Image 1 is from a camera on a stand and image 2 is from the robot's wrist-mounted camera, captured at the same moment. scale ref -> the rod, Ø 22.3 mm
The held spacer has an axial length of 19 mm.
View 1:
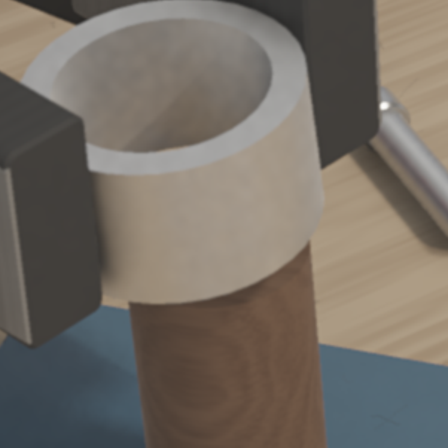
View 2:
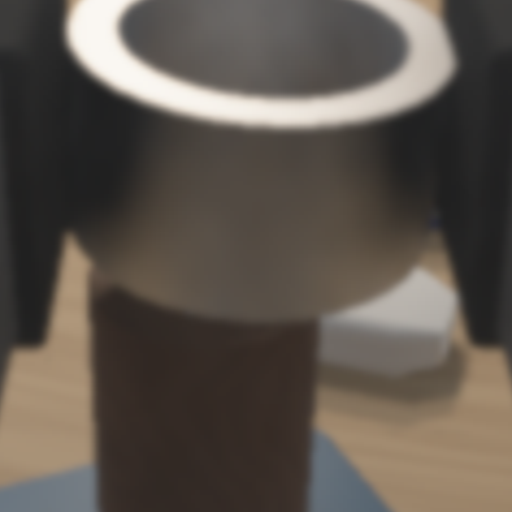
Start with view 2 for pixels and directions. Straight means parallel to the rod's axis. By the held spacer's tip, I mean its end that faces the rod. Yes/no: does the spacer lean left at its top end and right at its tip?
no
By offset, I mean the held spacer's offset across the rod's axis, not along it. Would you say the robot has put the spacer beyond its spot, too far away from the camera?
No
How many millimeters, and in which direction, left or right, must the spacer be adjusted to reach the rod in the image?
4 mm, left
